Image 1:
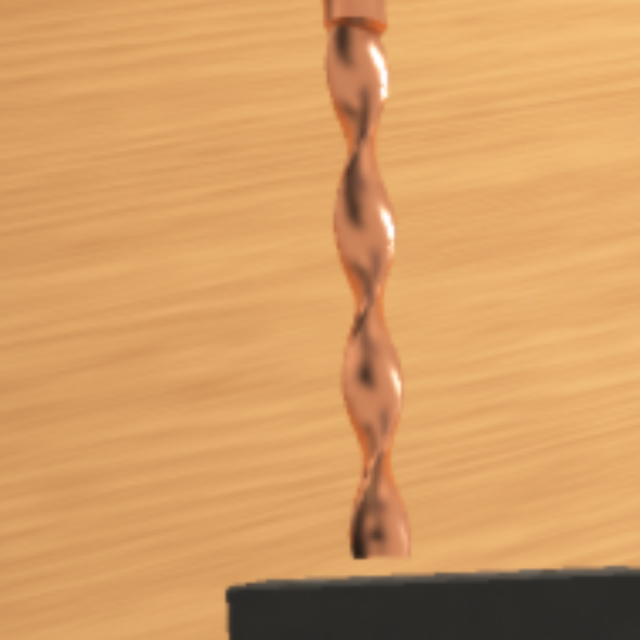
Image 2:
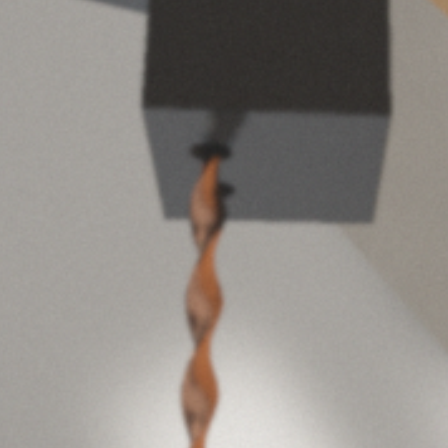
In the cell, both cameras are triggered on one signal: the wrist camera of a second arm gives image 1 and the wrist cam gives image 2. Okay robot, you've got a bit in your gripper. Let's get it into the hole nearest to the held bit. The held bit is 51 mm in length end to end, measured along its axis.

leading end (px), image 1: [381, 557]
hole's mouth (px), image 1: [382, 578]
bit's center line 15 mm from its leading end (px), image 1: [367, 279]
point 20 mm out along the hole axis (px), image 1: [364, 206]
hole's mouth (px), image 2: [211, 152]
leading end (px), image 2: [210, 163]
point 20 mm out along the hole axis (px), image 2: [201, 363]
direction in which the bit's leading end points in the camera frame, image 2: [-0.02, -0.92, 0.38]
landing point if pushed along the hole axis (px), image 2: [211, 152]
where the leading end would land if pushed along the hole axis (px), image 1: [382, 578]
